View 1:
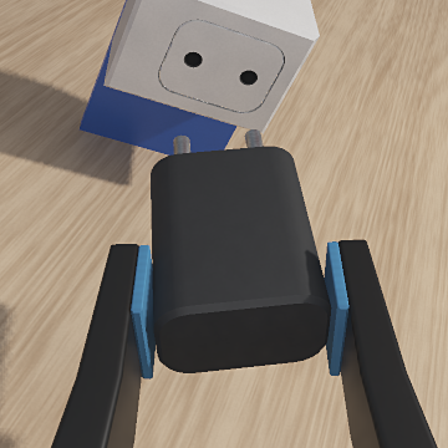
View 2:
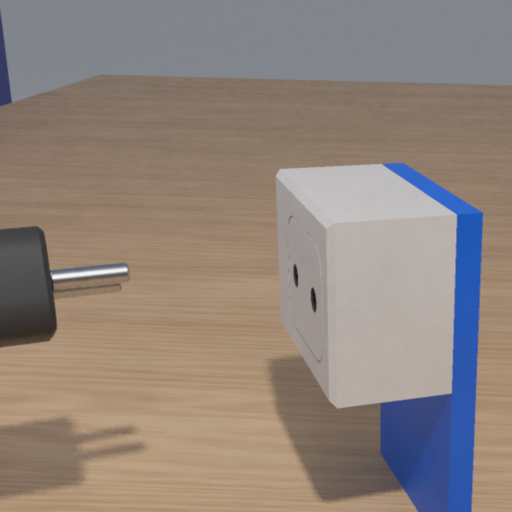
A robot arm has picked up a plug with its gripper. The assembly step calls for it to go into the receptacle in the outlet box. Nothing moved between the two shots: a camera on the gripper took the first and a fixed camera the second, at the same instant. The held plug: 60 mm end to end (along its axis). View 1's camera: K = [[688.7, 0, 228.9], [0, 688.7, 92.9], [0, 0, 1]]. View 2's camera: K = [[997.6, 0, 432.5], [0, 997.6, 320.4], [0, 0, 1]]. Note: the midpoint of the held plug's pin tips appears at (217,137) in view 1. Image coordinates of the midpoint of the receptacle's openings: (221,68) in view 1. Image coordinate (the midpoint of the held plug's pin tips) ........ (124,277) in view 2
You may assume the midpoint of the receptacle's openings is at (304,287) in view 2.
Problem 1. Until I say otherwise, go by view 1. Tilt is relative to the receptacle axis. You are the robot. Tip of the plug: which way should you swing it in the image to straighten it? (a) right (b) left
a
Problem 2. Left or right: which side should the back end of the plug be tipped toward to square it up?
Left
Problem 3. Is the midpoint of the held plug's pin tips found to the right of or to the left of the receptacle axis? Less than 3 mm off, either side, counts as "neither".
neither
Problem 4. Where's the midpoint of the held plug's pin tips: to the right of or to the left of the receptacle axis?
Left
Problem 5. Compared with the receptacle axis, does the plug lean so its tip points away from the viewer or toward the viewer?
Toward
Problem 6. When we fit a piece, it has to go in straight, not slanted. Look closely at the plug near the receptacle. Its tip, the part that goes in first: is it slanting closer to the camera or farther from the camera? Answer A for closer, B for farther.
A
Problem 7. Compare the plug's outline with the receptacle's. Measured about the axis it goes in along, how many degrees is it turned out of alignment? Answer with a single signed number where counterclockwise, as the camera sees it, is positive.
+24 degrees
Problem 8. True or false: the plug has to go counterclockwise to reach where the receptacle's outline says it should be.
False.
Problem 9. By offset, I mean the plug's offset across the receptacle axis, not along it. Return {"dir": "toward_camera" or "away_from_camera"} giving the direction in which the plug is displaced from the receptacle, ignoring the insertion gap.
{"dir": "toward_camera"}
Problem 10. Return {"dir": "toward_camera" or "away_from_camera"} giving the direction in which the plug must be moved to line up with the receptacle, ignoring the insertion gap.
{"dir": "away_from_camera"}
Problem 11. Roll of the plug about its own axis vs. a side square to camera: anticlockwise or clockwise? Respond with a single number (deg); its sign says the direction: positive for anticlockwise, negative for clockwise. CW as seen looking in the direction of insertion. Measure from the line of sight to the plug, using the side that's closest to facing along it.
-4
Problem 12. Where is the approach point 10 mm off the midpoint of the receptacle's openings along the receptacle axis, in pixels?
(221,87)
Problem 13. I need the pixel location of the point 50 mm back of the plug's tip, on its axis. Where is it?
(238,297)
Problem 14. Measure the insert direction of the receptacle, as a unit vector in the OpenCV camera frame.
[-0.03, -0.60, 0.80]
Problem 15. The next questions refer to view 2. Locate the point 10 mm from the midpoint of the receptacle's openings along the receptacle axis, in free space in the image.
(262,291)
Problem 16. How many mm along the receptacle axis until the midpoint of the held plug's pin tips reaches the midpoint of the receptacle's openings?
40.4 mm
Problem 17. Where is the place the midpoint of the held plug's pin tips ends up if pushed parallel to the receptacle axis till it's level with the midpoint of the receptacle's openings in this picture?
(300,263)
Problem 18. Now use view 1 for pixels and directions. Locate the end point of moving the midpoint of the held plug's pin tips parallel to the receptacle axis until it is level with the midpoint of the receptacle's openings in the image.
(215,53)
